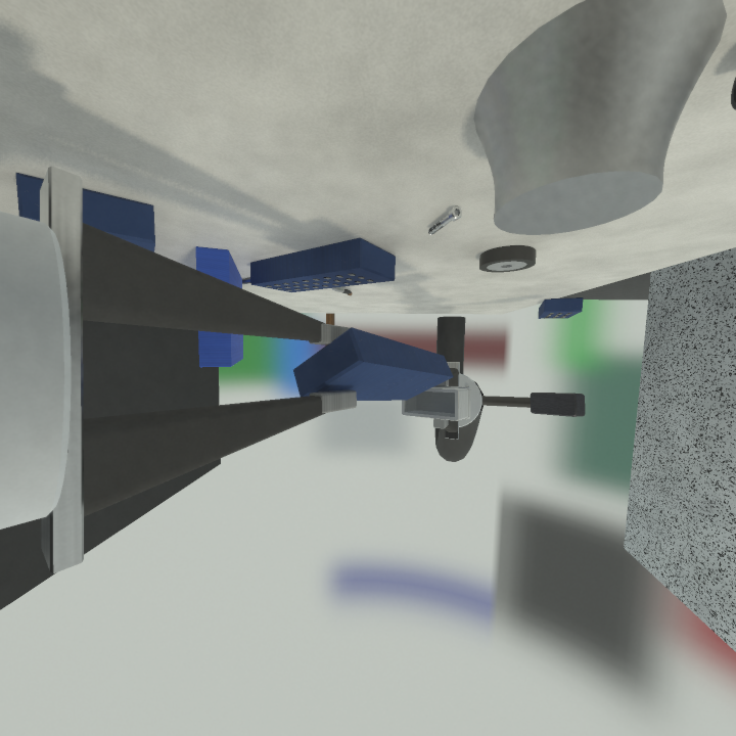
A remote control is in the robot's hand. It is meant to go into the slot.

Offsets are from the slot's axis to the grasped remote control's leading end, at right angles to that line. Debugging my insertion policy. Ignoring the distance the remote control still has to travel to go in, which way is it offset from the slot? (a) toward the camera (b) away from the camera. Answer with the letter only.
a

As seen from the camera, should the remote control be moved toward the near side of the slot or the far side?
far

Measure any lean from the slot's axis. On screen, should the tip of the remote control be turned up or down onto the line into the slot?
up

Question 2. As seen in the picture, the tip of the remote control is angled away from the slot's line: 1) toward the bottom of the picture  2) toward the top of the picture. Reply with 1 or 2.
1

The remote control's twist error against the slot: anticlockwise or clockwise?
The twist error is anticlockwise.

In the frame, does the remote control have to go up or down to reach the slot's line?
It has to go down in the frame.

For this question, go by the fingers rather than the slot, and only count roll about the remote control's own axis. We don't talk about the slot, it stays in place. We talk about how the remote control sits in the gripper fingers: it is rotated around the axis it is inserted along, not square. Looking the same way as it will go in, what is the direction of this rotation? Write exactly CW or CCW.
CCW

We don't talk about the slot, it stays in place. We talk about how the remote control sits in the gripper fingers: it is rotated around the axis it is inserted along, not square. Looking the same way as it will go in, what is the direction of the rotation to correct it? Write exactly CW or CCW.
CW
